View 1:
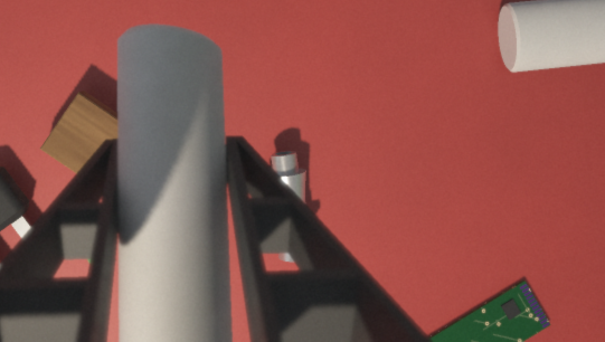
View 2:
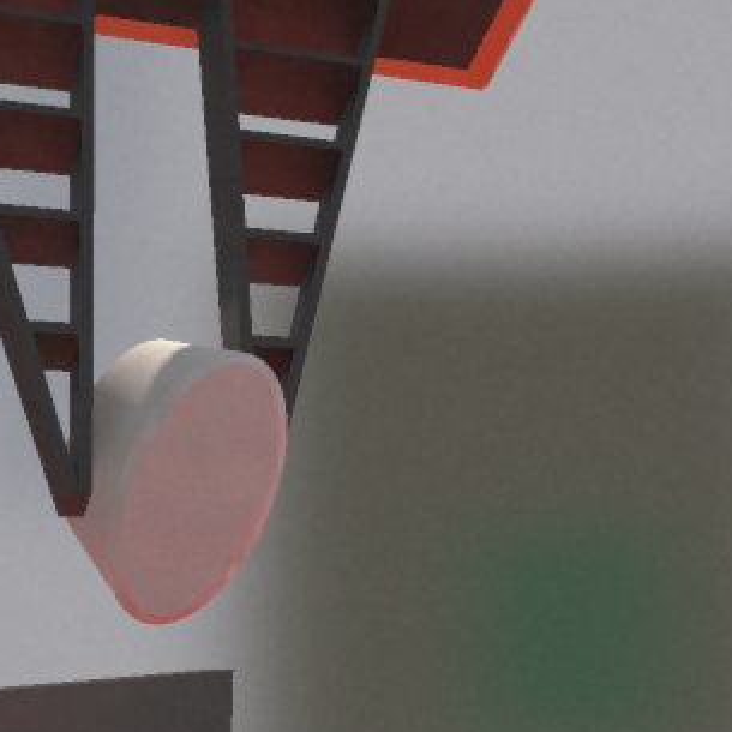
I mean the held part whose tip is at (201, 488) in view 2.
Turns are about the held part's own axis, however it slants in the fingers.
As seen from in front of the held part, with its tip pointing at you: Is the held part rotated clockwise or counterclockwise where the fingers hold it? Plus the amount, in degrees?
Clockwise, 18 deg

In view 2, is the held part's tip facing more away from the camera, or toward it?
Toward
